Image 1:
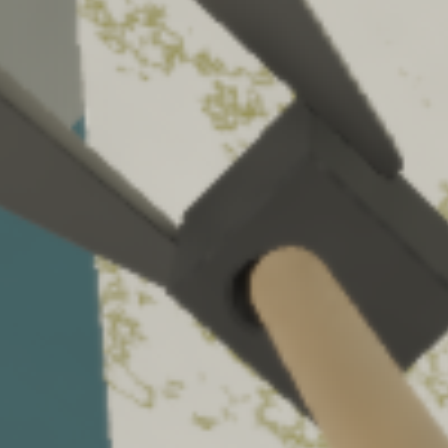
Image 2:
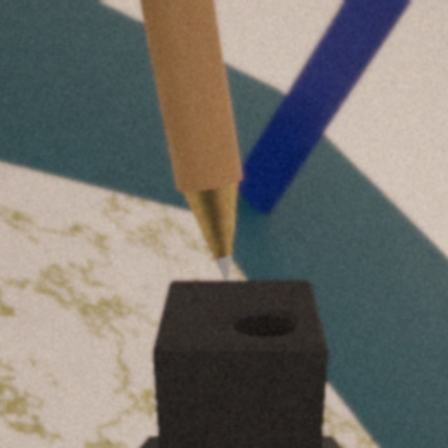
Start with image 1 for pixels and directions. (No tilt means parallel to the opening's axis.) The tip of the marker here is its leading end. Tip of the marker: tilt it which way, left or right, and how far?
9° to the right

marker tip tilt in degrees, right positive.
-9

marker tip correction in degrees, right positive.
9

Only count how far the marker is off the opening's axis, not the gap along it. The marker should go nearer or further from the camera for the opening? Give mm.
Further, 9.7 mm.

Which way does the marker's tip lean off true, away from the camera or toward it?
Away
